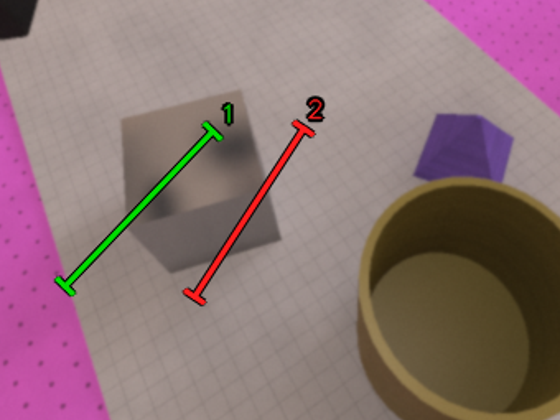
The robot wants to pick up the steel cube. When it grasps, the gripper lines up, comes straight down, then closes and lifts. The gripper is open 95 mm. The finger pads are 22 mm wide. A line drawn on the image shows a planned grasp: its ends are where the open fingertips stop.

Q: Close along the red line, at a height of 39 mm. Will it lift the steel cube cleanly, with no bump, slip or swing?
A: No
